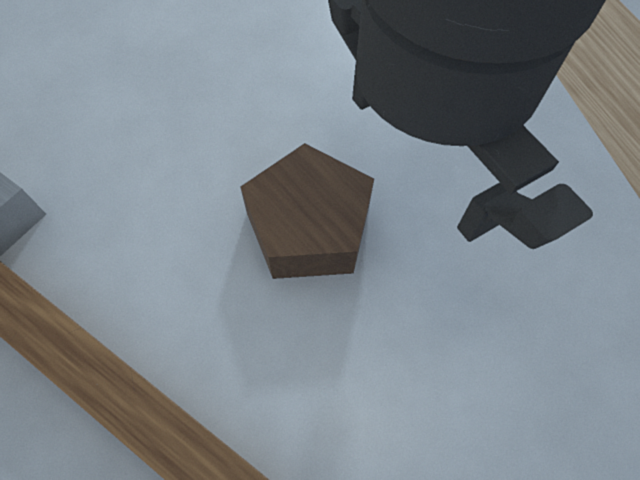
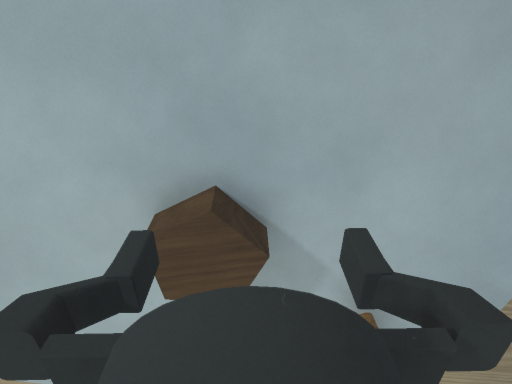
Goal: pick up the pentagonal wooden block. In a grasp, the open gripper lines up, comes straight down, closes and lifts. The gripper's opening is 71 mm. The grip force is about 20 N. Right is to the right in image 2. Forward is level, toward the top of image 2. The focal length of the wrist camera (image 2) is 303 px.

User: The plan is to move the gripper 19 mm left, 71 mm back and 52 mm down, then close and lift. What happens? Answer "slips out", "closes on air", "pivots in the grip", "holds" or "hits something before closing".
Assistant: holds

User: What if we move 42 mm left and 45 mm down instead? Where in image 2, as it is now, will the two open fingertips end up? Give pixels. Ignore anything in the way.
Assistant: [96, 191] and [235, 190]

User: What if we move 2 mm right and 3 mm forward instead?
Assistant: [160, 240] and [347, 238]
